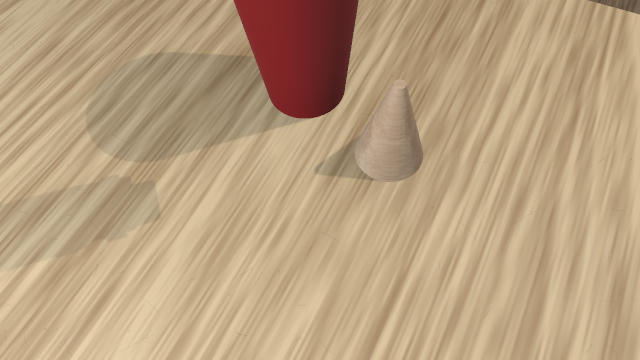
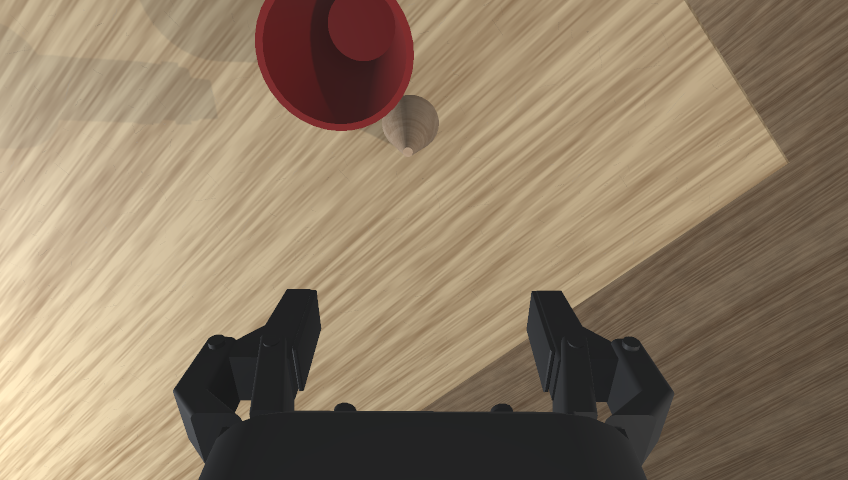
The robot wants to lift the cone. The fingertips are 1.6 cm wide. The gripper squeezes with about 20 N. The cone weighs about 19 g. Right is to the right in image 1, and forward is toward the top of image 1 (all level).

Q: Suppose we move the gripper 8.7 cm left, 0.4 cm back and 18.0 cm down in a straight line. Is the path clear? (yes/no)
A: no
